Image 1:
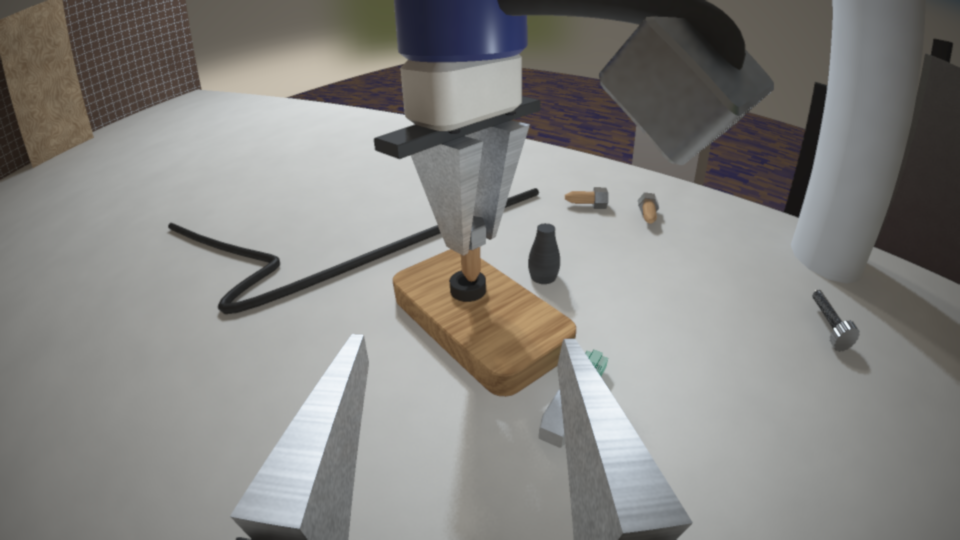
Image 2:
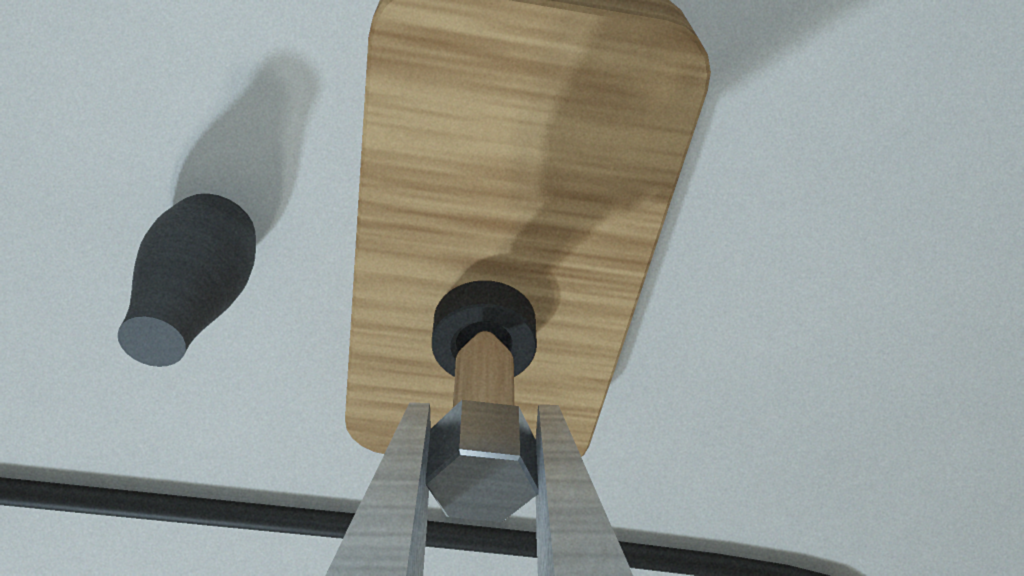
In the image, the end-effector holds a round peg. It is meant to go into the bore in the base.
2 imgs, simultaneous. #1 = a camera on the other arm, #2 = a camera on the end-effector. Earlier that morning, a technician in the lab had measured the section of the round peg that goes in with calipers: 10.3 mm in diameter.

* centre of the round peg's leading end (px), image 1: [471, 278]
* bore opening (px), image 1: [467, 279]
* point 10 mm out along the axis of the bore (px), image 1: [466, 264]
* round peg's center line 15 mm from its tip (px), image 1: [470, 255]
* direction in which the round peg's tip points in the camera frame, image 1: [0.03, 0.82, 0.58]
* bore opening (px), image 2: [484, 347]
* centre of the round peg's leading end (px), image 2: [485, 340]
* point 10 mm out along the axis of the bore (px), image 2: [483, 383]
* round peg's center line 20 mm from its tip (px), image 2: [483, 419]
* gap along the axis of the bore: 2.1 mm
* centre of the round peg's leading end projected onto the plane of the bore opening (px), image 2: [485, 332]
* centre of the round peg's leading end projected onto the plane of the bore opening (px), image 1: [471, 282]

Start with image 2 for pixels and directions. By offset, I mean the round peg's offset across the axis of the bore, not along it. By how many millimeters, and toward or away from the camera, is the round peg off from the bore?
3.5 mm toward the camera.

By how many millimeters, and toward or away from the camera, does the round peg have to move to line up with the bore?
3.5 mm away from the camera.

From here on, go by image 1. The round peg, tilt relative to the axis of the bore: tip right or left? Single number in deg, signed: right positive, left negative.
0.0
